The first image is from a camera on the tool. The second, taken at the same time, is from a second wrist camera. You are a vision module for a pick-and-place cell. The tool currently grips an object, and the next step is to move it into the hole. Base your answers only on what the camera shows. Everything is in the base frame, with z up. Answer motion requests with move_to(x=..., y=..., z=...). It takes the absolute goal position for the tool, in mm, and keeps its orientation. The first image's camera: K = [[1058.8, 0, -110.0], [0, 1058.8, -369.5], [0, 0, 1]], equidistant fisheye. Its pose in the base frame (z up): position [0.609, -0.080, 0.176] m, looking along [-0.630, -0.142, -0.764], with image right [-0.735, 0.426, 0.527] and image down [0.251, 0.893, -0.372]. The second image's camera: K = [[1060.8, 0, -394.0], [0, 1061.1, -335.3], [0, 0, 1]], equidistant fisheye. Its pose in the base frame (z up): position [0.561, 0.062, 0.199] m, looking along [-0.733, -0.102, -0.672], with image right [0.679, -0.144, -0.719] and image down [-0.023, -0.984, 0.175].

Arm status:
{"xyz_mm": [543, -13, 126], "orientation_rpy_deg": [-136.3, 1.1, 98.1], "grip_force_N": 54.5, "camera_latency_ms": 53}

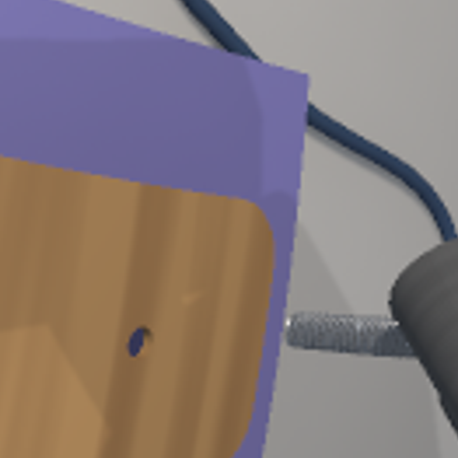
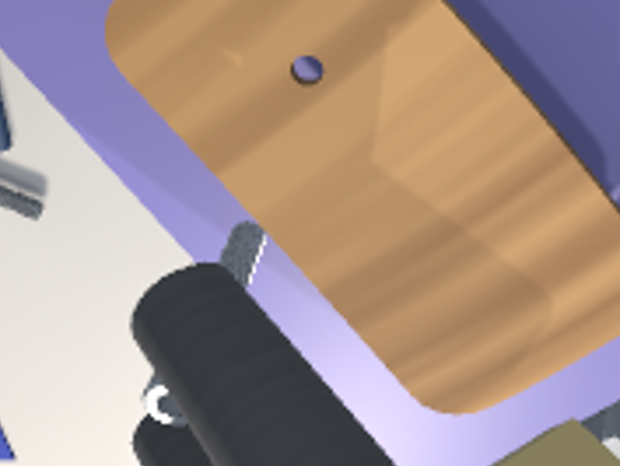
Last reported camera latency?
53 ms
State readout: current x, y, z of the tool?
[543, -13, 126]
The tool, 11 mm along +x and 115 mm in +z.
move_to(x=554, y=-13, z=241)
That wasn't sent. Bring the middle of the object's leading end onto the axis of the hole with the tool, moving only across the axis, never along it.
move_to(x=543, y=-7, z=126)
